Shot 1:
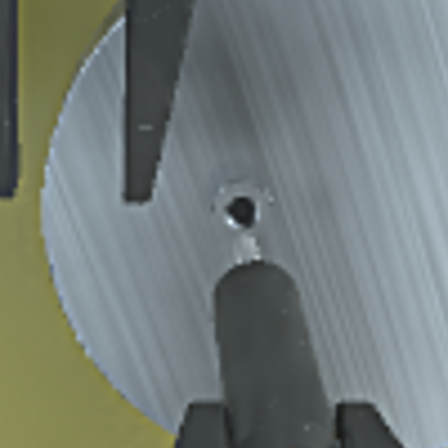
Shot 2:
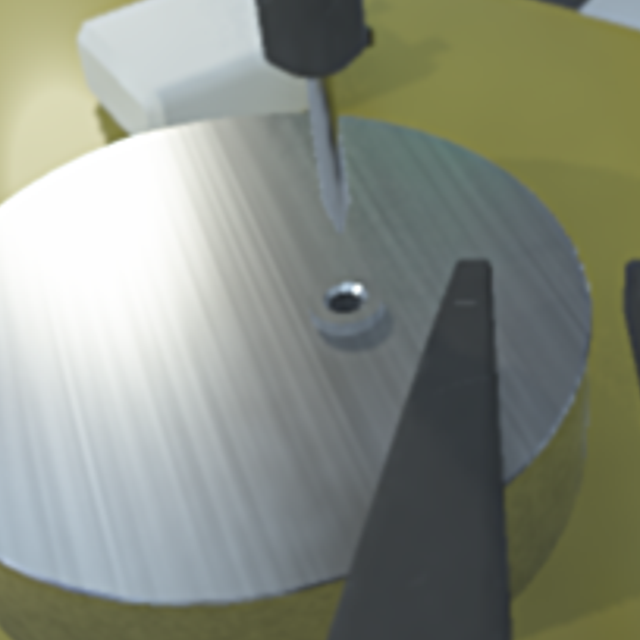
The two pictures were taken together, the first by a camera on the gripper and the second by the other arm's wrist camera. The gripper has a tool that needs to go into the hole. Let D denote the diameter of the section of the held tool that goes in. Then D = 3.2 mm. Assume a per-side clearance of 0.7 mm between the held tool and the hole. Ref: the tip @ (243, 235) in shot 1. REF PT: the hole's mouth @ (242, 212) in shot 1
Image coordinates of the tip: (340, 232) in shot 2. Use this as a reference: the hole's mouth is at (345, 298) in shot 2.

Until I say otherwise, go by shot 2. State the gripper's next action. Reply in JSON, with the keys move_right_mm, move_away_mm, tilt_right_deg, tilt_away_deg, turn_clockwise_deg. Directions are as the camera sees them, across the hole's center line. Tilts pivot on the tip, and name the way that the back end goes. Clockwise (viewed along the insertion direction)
{"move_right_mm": -0.4, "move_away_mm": 0.1, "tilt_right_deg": 1, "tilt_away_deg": 0, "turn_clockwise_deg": 0}
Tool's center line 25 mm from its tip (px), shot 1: (255, 297)
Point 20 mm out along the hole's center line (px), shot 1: (249, 256)
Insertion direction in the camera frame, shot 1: [-0.02, -0.47, 0.88]
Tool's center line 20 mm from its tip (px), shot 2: (321, 95)
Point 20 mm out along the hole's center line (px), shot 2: (329, 172)
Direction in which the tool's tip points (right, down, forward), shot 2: [0.04, 0.75, 0.66]
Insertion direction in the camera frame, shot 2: [0.02, 0.75, 0.66]
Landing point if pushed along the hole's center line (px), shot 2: (348, 298)
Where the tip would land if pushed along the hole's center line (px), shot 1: (239, 212)
